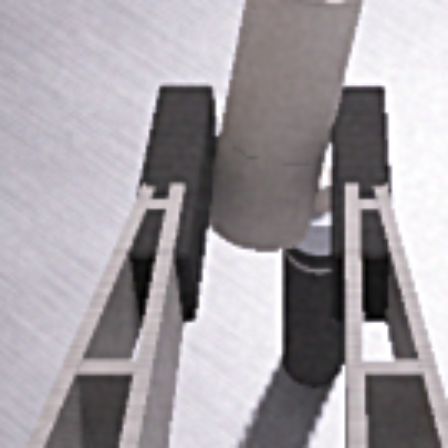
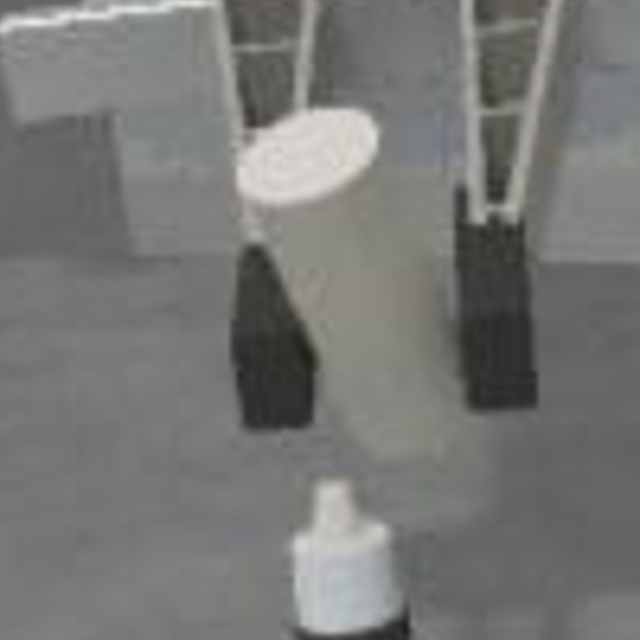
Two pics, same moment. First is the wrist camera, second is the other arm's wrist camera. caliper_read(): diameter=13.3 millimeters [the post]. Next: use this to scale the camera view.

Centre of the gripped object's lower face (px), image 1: [256, 220]
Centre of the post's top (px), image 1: [322, 176]
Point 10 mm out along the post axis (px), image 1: [324, 145]
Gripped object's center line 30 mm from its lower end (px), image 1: [292, 54]
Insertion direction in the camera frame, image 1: [-0.03, 0.60, 0.80]
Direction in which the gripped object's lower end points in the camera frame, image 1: [-0.21, 0.89, 0.40]
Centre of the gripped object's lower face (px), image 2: [416, 411]
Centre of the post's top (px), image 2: [332, 486]
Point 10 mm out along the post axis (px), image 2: [321, 408]
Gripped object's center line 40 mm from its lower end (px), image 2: [314, 171]
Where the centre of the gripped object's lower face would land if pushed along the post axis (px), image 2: [421, 450]
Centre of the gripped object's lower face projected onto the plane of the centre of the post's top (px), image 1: [257, 235]

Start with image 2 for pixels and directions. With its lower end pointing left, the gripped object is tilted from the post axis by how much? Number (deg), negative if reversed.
-12

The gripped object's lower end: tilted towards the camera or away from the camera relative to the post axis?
Away

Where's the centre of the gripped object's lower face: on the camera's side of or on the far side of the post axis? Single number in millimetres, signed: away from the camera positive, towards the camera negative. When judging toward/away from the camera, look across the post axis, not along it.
10

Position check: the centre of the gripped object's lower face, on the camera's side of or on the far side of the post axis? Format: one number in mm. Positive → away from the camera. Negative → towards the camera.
10

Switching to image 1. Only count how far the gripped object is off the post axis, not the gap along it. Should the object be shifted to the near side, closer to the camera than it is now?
No

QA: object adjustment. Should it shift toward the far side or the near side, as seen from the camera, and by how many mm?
Far side, 11 mm
